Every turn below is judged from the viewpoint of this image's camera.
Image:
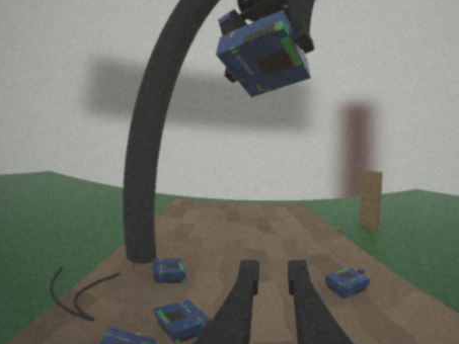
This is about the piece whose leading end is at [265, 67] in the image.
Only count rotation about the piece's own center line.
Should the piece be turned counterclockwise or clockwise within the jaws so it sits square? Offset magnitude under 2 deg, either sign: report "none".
counterclockwise
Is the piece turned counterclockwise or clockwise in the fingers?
clockwise
